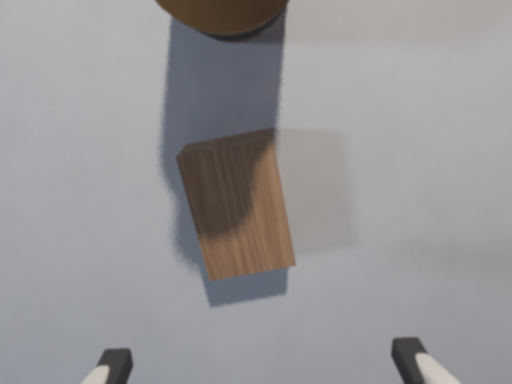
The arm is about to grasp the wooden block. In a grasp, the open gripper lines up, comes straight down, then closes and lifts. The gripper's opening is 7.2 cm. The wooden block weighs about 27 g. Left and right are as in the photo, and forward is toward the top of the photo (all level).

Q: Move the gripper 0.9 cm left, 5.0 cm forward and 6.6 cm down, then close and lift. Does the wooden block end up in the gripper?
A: No.

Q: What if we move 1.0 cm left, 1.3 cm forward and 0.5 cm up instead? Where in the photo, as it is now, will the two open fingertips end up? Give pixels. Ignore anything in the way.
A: (82, 329) and (364, 318)
